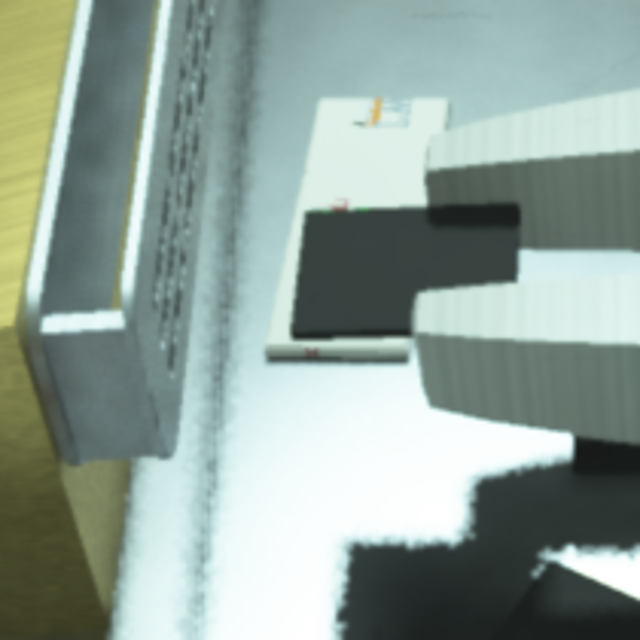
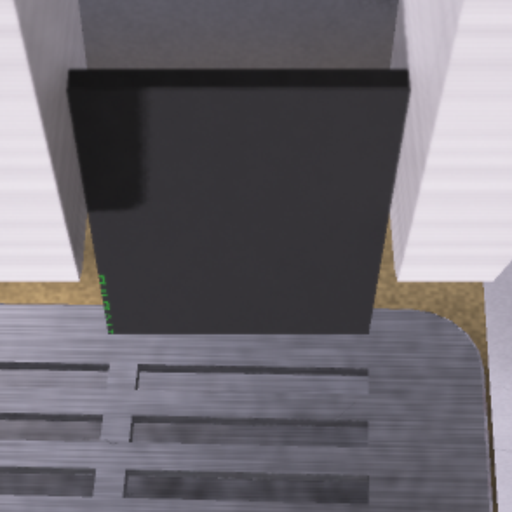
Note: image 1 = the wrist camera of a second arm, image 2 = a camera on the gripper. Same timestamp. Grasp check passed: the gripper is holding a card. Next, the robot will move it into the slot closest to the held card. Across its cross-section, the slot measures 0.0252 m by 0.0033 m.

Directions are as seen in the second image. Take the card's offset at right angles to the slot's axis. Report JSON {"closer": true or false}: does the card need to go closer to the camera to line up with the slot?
{"closer": true}

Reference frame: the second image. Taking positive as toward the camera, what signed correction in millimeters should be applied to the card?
+1.1 mm

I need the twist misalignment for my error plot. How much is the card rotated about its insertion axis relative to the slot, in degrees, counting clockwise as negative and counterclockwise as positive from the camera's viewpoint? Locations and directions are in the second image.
3°

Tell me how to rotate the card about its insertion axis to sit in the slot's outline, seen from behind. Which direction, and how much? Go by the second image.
Clockwise, 3 degrees

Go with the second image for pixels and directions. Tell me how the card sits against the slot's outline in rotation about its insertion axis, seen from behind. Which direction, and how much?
Counterclockwise, 3 degrees

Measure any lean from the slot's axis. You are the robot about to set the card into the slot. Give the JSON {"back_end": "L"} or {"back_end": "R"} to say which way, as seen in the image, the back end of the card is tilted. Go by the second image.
{"back_end": "R"}

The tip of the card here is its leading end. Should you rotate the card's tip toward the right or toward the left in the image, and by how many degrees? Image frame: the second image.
Toward the right, 3°
